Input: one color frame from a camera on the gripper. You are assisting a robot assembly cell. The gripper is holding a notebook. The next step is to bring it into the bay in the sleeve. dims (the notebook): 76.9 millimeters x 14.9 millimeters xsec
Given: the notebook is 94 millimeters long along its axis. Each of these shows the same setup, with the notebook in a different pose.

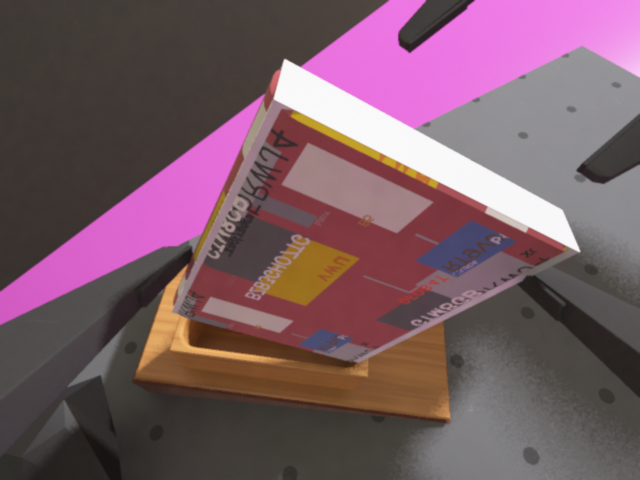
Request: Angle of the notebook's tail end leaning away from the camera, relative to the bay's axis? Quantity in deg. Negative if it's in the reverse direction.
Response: 5
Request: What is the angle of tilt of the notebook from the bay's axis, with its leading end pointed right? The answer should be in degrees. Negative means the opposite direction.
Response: -21
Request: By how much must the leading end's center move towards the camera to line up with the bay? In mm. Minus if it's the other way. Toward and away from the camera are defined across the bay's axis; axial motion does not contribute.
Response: -1
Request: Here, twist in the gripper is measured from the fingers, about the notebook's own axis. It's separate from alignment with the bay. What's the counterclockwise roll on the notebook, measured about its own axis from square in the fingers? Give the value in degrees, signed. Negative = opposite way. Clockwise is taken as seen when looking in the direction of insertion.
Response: -2
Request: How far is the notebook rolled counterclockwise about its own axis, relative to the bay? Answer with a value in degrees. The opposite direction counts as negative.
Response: 0
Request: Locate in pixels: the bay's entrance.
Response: (274, 337)
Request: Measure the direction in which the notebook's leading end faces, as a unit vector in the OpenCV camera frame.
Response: [-0.47, 0.51, 0.72]

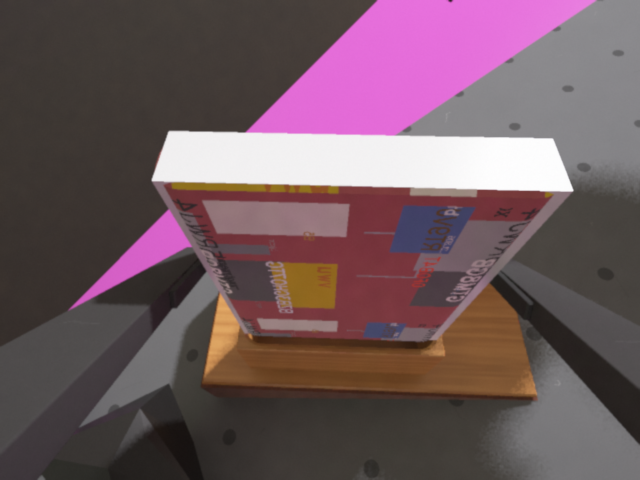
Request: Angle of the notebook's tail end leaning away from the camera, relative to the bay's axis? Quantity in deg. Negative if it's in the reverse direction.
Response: 0
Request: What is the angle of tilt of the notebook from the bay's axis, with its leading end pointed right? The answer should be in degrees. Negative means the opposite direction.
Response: 0
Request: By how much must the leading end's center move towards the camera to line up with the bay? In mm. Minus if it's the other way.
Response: 0
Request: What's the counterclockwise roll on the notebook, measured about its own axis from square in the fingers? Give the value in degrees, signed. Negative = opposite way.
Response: 0
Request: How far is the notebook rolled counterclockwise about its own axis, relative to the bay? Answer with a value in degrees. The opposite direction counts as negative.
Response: 0
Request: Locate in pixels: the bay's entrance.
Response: (340, 325)
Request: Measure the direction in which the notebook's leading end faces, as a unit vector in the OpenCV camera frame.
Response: [0.01, 0.51, 0.86]

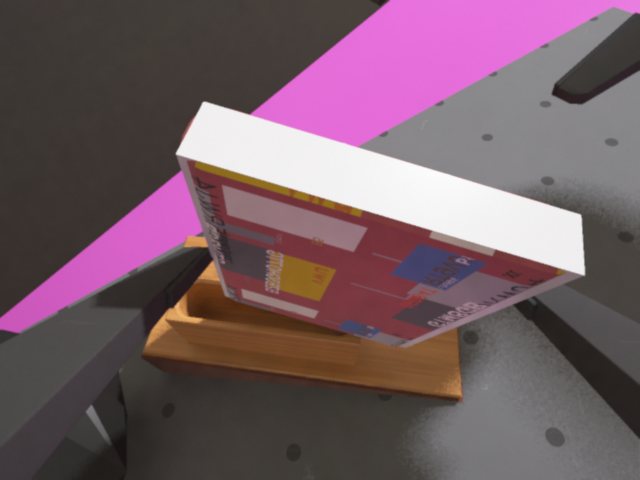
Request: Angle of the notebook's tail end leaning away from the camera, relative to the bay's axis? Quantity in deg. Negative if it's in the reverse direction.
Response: -10
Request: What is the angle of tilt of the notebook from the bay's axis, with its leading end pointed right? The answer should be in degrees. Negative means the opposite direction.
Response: -6
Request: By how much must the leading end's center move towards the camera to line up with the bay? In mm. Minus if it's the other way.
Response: -9
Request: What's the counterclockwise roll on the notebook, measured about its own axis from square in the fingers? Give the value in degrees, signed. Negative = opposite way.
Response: -12
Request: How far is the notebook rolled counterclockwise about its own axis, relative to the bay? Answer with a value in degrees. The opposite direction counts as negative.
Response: -6
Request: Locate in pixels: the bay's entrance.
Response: (265, 307)
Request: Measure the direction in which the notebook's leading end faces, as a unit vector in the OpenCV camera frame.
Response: [-0.14, 0.40, 0.90]

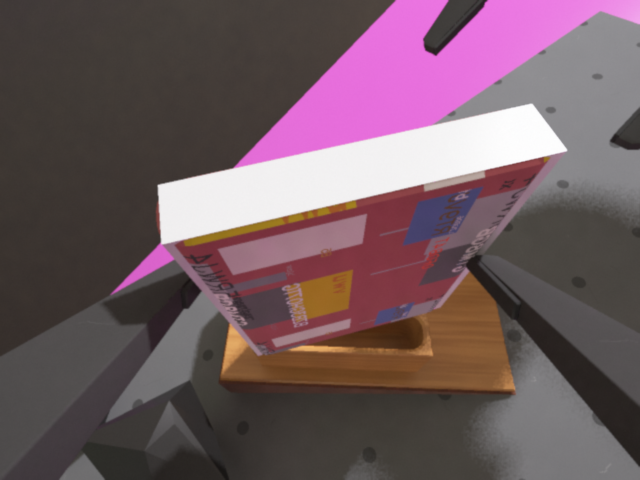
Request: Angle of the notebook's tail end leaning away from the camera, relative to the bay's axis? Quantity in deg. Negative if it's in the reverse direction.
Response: -3
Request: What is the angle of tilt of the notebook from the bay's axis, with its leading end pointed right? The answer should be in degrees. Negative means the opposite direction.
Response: 1
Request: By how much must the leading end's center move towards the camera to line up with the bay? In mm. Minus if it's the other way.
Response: -4
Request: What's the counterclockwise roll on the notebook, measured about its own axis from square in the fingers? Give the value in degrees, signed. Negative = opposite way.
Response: 17
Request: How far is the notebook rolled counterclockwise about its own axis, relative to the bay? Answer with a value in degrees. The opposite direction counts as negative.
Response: 17
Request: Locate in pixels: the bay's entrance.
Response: (342, 329)
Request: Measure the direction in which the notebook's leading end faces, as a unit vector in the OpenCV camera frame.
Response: [0.03, 0.48, 0.88]

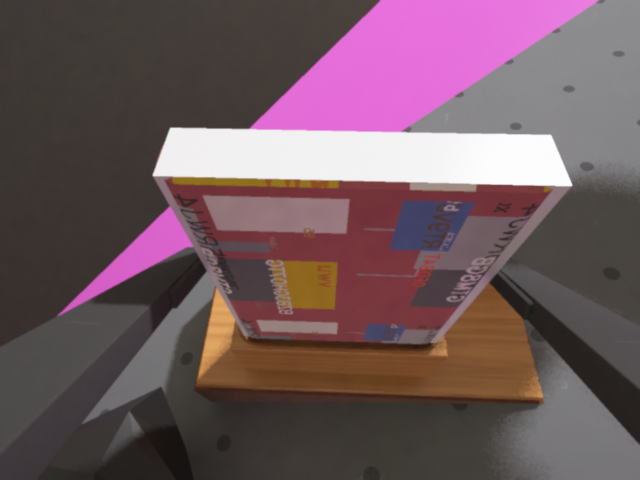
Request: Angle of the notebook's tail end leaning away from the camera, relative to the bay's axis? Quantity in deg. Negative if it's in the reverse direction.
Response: 0
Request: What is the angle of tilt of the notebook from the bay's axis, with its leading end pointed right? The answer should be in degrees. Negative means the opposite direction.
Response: 0
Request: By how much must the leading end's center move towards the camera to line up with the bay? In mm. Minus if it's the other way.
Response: 0
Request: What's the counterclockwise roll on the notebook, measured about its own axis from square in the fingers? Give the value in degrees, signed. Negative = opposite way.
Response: 0
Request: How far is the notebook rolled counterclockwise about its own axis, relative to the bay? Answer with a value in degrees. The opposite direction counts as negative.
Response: 0
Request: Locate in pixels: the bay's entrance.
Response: (338, 324)
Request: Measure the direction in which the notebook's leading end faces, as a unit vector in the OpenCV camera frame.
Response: [0.01, 0.53, 0.85]

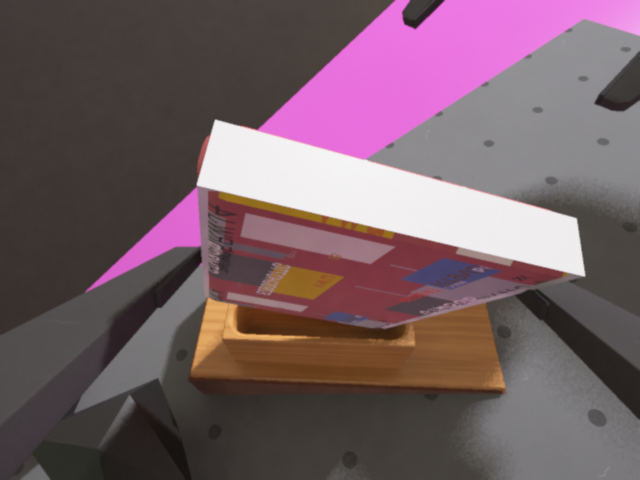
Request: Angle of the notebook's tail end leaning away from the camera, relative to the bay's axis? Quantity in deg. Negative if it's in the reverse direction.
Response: -15
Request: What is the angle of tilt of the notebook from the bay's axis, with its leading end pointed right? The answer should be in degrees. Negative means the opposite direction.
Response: -15
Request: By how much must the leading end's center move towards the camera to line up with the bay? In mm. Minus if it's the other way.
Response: 1
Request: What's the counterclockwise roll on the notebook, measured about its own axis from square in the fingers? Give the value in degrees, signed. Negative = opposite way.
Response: -5
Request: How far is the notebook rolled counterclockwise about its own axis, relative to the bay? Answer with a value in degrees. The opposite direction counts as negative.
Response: -3
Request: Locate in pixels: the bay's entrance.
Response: (319, 318)
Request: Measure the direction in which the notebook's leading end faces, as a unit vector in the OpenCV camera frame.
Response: [-0.27, 0.33, 0.91]

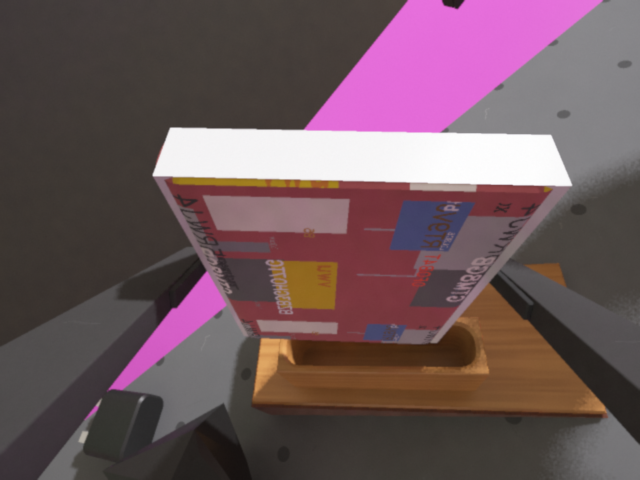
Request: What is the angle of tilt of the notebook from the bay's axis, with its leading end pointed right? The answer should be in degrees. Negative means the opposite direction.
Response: -10
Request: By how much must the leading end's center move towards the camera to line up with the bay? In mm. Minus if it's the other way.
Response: 9
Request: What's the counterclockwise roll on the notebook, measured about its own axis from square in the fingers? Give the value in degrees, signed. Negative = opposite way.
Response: 0
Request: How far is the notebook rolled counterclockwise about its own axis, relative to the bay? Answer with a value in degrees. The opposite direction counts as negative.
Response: 1
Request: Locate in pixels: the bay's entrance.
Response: (376, 344)
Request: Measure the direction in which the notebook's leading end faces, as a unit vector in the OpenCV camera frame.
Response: [0.01, 0.53, 0.85]

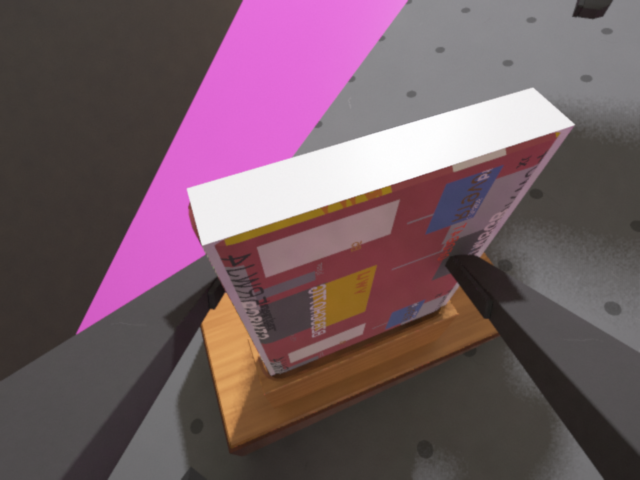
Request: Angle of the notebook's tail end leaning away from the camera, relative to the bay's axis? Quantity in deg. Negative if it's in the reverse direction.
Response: 0
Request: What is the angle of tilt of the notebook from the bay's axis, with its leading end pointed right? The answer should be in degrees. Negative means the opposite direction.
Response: 0
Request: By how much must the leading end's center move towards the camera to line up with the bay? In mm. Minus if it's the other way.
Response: 0
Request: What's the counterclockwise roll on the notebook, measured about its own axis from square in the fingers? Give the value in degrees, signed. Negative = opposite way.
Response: 24
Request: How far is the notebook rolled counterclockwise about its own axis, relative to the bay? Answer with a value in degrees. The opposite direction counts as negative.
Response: 0
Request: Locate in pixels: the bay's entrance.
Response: (354, 326)
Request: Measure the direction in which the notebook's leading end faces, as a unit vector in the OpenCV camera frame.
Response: [0.01, 0.53, 0.85]
